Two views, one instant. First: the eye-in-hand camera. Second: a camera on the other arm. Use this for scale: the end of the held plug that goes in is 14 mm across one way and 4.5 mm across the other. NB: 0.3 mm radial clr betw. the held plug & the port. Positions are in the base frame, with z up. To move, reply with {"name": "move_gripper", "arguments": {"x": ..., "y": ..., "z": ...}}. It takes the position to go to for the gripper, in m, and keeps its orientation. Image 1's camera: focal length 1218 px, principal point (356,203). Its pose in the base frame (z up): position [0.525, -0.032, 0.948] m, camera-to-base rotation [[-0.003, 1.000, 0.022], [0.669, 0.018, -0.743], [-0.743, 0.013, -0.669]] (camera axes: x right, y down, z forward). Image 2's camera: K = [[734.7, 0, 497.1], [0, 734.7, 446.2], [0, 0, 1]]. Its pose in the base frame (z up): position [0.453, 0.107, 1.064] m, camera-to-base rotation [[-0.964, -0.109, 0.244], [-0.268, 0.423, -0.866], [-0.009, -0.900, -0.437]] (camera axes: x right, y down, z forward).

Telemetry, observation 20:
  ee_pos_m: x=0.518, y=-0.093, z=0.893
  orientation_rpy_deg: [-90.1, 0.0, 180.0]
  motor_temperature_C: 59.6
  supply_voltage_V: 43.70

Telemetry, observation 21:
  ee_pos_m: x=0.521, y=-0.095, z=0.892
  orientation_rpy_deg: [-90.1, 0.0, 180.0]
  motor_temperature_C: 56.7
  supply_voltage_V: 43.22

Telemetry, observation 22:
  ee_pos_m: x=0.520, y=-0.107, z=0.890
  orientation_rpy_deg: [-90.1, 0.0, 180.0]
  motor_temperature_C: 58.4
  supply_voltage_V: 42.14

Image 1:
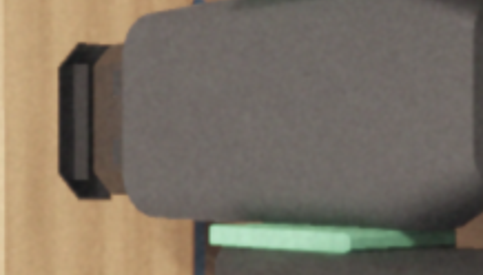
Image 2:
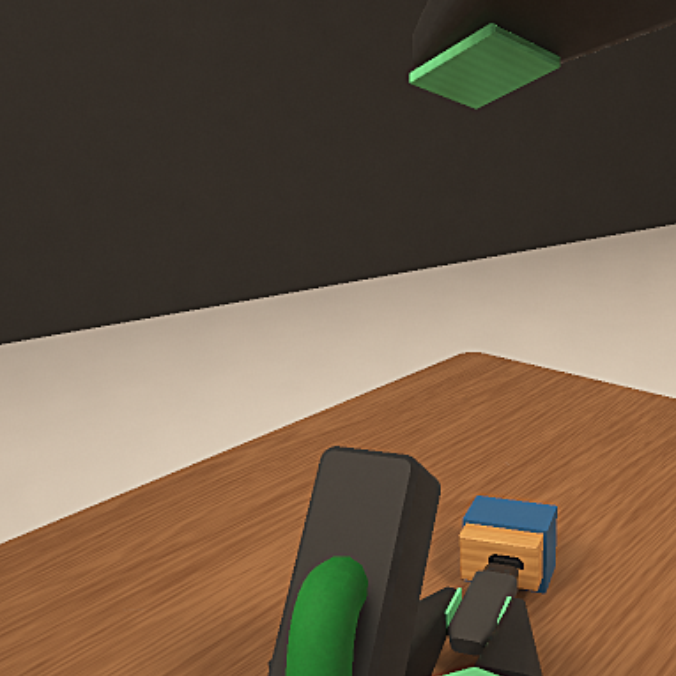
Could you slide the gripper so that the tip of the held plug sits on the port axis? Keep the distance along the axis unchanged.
{"name": "move_gripper", "arguments": {"x": 0.520, "y": -0.107, "z": 0.890}}
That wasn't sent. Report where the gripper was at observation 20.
x=0.518, y=-0.093, z=0.893
